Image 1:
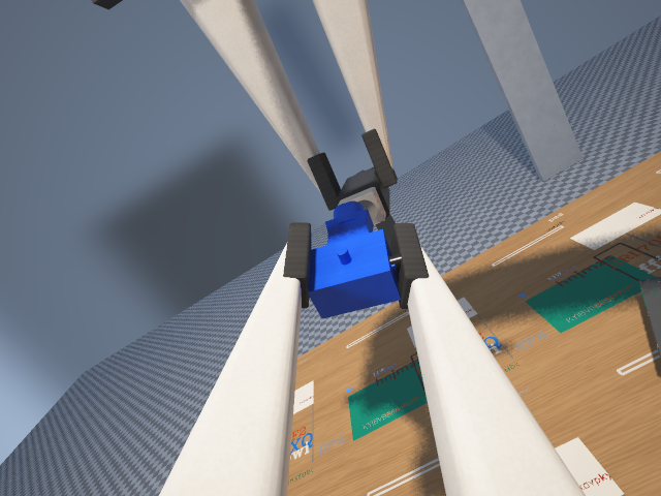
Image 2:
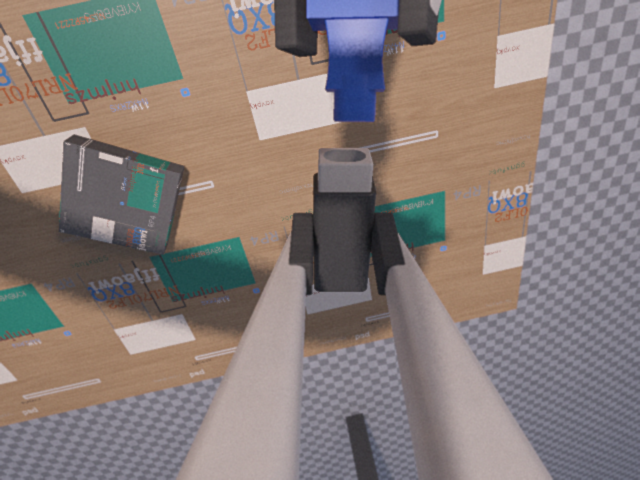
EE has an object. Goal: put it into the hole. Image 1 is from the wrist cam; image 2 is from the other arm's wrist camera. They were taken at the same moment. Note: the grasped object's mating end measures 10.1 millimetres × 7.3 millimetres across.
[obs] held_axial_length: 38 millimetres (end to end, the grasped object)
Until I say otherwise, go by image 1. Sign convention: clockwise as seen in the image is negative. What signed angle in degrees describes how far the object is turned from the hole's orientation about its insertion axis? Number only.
-6
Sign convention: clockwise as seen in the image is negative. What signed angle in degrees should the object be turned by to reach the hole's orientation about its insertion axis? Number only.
6
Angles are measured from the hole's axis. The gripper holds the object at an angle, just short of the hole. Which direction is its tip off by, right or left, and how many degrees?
Left, 12 degrees
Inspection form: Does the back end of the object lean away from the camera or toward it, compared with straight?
The back end leans 16° away from the camera.
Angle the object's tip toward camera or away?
away
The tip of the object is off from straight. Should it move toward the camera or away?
away
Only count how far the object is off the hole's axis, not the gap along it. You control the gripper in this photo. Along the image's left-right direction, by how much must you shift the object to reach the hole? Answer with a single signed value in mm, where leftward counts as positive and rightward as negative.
-4.3 mm
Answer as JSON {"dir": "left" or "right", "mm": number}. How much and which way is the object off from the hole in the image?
{"dir": "left", "mm": 4.3}
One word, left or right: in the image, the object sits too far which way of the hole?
left
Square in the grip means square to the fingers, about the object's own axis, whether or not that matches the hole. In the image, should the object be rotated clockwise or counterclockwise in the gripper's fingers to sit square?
clockwise
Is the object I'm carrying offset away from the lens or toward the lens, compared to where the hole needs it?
It's offset toward the lens.
